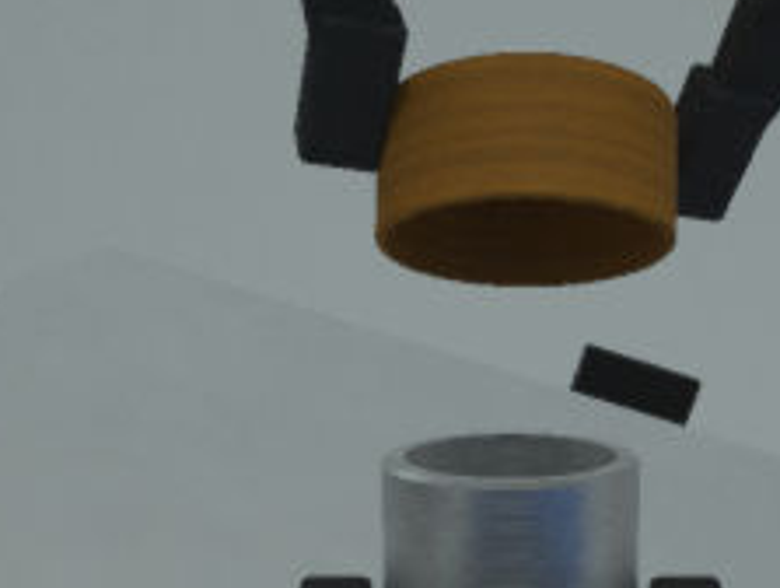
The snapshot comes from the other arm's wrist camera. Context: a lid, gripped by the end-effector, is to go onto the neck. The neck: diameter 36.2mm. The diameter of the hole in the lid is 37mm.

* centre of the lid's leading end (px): [525, 248]
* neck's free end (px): [510, 454]
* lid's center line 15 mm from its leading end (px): [526, 138]
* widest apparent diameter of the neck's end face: 250 px
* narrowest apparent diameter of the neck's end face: 51 px
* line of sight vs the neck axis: 78°
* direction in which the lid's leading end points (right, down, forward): [-0.01, 1.00, -0.08]
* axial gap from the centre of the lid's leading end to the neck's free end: 28.1 mm
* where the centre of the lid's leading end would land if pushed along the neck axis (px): [524, 455]
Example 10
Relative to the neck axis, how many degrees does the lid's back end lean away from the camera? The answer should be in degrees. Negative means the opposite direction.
18
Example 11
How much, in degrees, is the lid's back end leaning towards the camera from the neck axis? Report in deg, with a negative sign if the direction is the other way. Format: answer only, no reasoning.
-18
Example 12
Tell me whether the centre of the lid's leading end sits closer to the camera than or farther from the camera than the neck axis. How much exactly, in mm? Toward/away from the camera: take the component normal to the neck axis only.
Hard to tell from this view: somewhere between 6.0 mm closer and 5.0 mm farther. I'd look again from closer, or from another side.
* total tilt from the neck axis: 18°
